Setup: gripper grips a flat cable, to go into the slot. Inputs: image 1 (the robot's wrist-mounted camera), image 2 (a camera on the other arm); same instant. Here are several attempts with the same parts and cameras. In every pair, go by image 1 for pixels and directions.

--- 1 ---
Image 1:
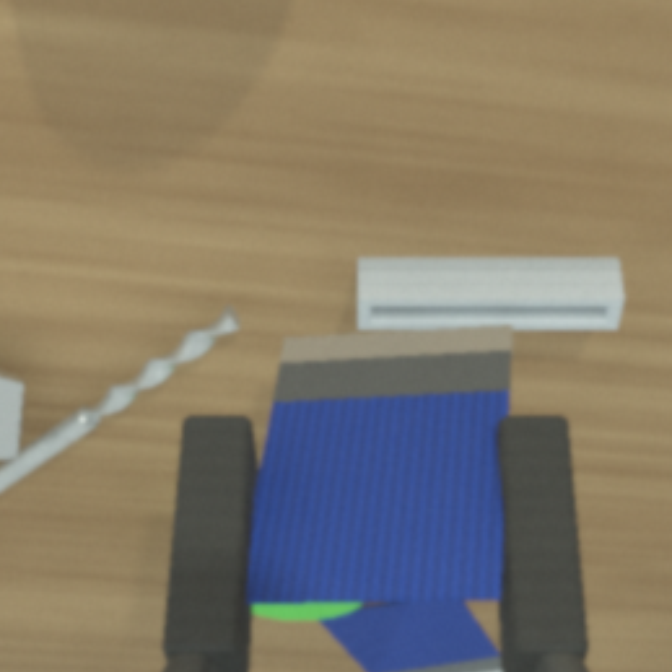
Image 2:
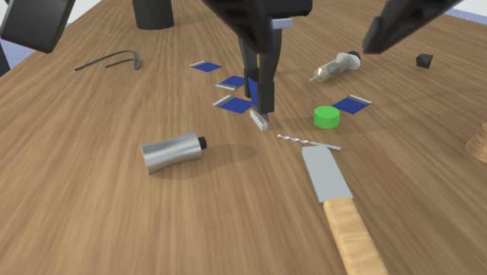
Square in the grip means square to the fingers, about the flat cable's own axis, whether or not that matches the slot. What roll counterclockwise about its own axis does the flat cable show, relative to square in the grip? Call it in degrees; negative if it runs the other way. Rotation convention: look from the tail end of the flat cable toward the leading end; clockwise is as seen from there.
+10

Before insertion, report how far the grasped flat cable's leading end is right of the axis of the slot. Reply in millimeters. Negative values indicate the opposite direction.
-10.7

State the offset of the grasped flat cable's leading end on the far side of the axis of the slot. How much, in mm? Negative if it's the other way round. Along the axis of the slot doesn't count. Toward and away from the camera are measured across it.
-2.8

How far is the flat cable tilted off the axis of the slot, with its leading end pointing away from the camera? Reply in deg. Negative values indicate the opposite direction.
+8

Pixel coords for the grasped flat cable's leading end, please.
(397, 334)

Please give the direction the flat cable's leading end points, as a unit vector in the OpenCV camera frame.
[0.09, -0.78, 0.61]

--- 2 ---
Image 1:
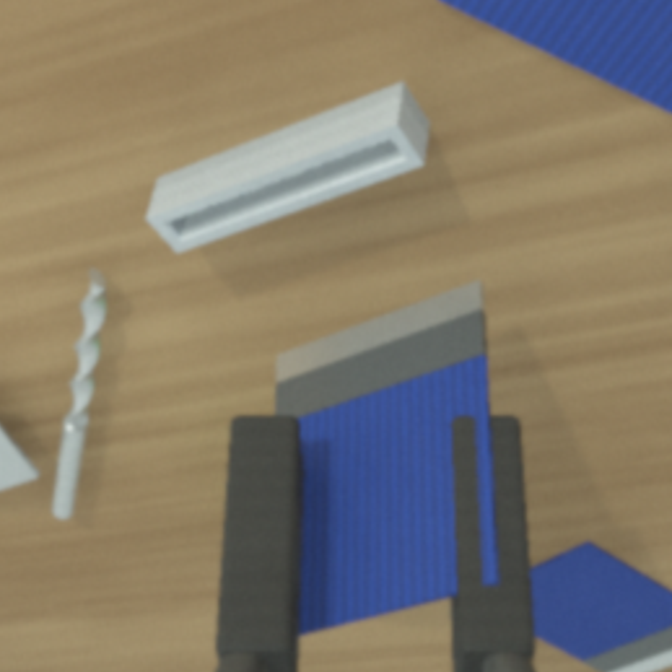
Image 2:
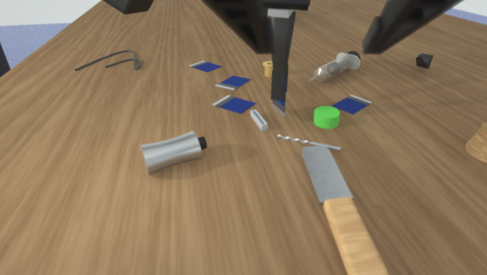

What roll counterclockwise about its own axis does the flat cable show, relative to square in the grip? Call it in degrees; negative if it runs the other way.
+30

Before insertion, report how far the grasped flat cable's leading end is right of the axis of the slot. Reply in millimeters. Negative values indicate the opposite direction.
+12.6

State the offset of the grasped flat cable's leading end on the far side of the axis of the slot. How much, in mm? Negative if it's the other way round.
+15.4

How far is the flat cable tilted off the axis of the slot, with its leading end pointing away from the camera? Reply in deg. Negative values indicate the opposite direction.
-1

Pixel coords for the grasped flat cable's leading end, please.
(377, 321)

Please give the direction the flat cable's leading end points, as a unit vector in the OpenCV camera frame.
[0.00, -0.86, 0.51]
